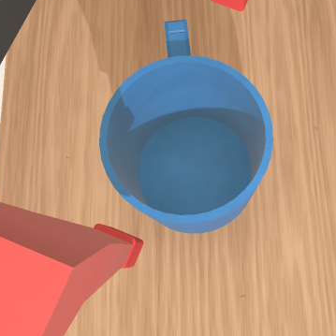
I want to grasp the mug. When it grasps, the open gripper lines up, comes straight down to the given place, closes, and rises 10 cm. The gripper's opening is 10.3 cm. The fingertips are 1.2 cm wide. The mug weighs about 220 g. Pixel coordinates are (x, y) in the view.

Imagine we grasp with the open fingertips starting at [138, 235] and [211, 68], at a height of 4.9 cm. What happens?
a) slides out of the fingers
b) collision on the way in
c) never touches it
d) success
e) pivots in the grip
d
